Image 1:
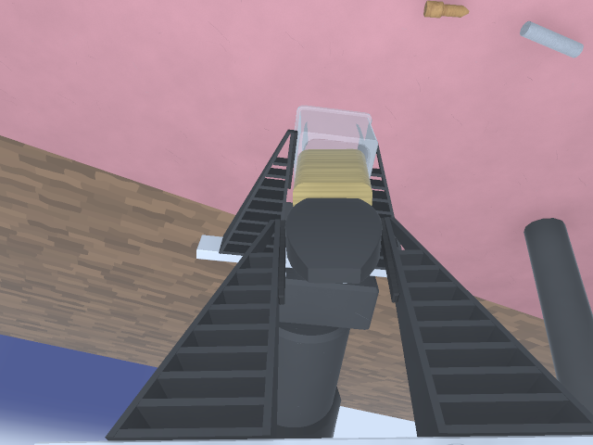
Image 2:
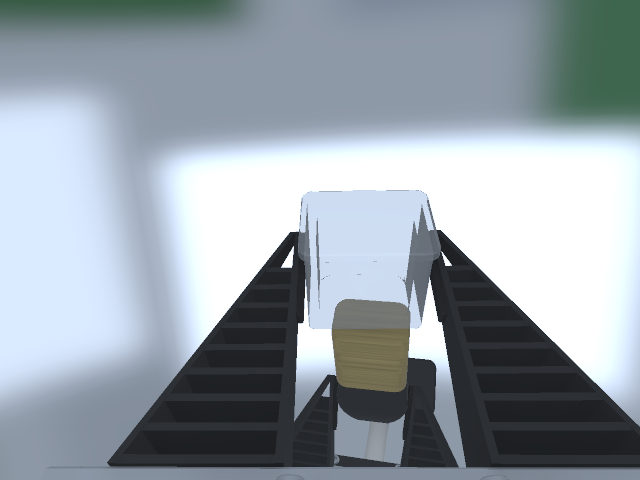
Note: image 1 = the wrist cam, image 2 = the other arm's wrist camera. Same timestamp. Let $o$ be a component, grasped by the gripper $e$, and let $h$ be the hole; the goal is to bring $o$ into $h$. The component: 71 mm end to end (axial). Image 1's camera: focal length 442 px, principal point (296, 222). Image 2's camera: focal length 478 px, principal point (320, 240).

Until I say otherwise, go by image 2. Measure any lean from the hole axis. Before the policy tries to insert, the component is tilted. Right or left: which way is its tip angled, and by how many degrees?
Left, 3 degrees

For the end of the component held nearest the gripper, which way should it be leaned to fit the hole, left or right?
left

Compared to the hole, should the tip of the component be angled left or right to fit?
Right.

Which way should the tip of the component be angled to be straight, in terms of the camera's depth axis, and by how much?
Away from the camera, 2°

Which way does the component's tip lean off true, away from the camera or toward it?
Toward

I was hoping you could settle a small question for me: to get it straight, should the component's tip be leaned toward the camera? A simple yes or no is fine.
No

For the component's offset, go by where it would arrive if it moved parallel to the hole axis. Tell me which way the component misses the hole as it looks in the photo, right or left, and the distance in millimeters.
Right, 3 millimeters

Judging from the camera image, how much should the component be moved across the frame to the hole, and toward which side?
3 mm toward the left

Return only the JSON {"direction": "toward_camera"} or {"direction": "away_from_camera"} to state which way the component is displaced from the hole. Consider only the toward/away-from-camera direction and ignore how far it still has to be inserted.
{"direction": "away_from_camera"}

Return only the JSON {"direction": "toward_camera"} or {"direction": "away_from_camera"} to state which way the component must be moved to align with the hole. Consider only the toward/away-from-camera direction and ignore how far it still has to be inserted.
{"direction": "toward_camera"}
